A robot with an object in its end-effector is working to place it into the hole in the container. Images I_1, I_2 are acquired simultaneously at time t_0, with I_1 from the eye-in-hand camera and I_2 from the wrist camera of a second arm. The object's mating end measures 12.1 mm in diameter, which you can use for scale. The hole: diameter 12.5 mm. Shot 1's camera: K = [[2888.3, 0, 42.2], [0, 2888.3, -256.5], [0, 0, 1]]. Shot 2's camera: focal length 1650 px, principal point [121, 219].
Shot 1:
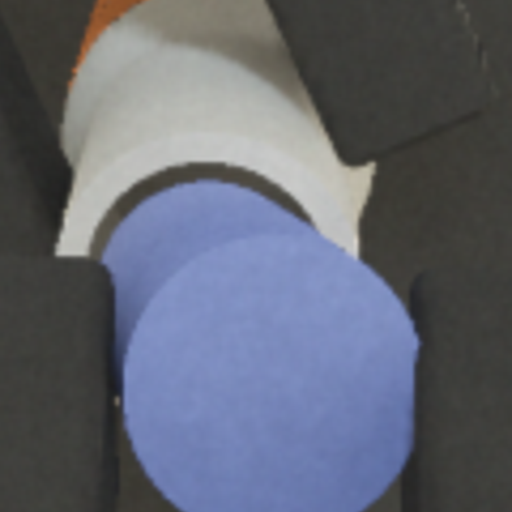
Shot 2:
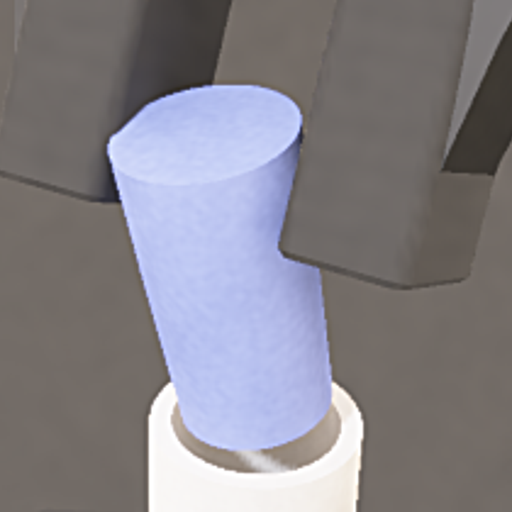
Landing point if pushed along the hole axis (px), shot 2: [255, 420]
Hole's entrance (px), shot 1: [207, 282]
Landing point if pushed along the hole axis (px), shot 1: [207, 282]
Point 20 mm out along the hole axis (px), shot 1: [196, 415]
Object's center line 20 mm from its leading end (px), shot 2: [210, 166]
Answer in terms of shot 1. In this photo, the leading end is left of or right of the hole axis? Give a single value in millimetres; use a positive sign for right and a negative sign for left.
0
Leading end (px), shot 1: [206, 293]
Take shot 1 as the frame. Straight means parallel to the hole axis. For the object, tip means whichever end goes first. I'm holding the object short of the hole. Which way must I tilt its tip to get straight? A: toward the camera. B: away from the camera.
A
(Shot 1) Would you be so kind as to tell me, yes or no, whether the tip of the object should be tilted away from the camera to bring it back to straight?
No
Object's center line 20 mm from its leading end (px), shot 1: [265, 375]
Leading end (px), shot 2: [256, 399]
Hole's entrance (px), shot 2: [255, 420]
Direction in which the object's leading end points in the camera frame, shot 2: [0.19, 0.83, 0.52]
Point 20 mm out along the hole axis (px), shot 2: [265, 182]
